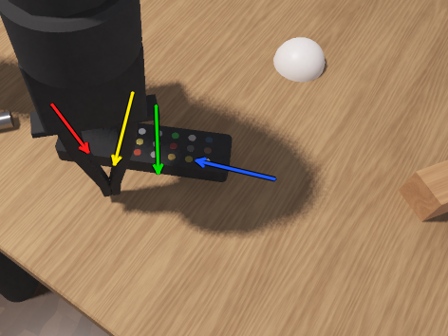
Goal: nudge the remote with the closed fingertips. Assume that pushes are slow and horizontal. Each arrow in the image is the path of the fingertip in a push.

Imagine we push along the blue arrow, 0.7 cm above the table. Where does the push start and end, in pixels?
From (274, 179) to (196, 160)

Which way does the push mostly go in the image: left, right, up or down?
left

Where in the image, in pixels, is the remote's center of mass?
(144, 147)

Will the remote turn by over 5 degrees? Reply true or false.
false
